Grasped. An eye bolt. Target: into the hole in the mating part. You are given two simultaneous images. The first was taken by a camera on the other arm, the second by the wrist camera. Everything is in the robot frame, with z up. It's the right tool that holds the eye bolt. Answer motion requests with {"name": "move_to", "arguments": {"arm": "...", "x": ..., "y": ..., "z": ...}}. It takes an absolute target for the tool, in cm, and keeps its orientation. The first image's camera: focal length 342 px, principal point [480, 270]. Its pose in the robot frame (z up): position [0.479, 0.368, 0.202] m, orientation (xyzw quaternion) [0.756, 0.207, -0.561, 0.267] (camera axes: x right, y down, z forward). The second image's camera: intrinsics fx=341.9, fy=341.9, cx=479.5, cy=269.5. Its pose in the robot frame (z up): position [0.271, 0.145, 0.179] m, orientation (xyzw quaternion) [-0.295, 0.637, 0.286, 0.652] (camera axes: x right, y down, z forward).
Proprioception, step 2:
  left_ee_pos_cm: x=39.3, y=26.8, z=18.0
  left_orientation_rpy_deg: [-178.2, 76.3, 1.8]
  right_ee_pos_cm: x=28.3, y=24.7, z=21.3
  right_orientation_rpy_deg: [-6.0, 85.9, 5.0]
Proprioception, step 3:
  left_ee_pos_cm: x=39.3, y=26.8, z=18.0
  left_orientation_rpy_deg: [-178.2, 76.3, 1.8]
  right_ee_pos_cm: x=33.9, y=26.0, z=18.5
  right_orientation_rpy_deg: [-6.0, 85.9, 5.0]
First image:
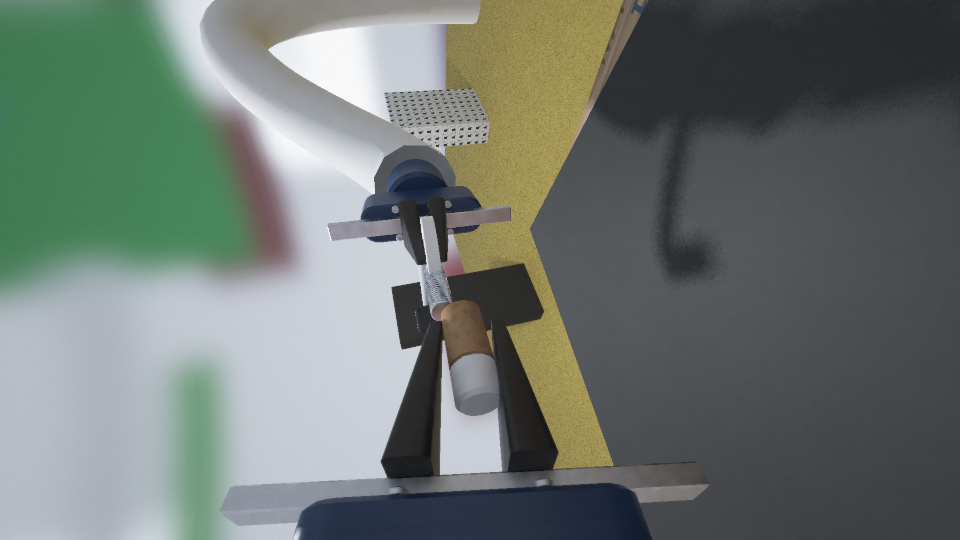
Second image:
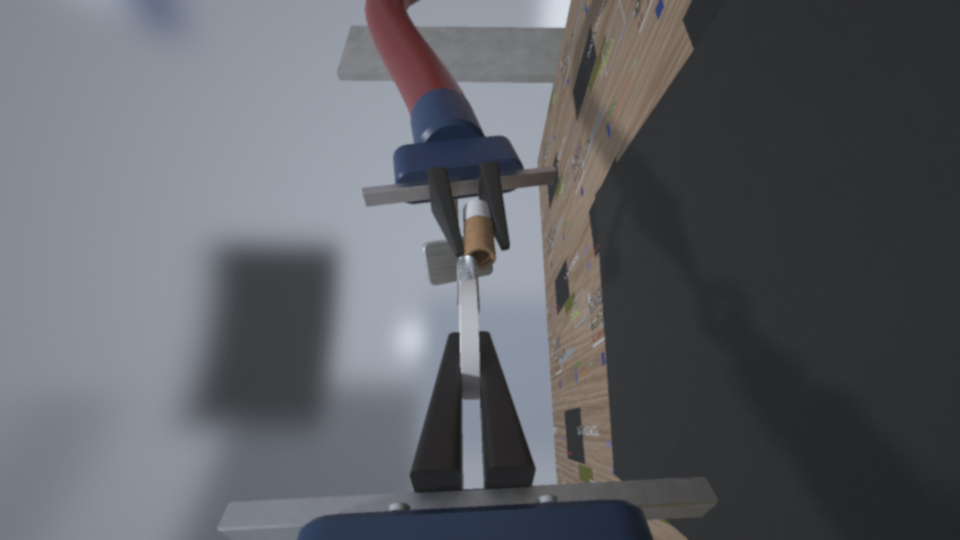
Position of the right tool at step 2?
x=28.3, y=24.7, z=21.3
